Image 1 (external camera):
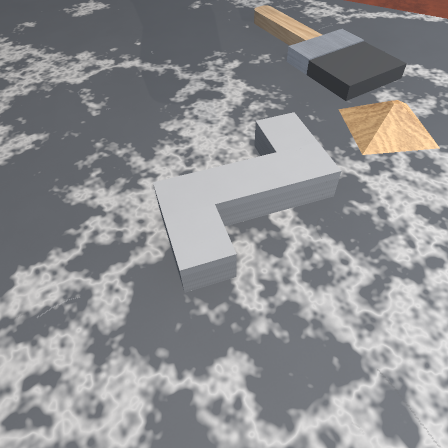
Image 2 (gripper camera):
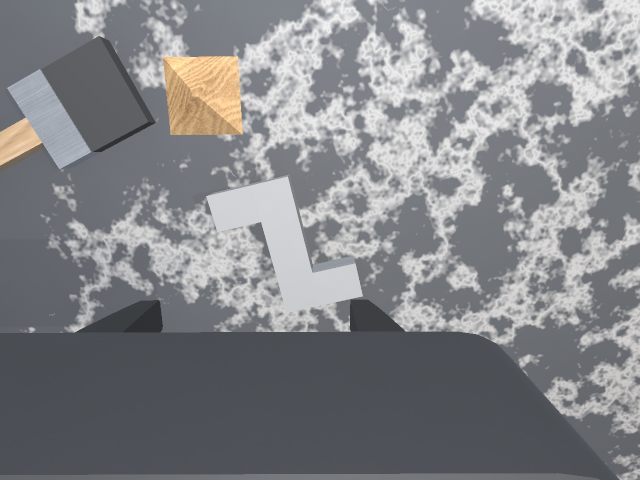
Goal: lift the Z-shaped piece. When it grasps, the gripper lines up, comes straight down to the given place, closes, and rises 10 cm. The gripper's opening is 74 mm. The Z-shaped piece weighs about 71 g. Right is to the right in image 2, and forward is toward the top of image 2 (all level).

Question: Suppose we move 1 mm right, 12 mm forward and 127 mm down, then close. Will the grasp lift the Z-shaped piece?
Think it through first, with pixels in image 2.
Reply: Open fingertips: (234, 219) and (338, 219)
Their height above the table: 12 mm
Way in: a finger hits the Z-shaped piece at (224, 214).
Answer: No.

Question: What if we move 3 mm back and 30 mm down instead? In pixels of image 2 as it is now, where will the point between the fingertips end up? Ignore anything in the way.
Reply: (266, 291)

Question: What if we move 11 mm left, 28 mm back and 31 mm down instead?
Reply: (246, 339)

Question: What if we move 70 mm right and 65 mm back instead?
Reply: (424, 451)

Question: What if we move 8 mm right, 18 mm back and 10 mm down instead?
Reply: (280, 341)

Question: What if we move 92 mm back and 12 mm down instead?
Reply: (267, 477)

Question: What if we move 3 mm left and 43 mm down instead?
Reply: (262, 276)

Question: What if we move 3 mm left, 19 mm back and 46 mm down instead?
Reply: (265, 308)

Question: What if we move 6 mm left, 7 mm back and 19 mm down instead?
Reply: (249, 309)
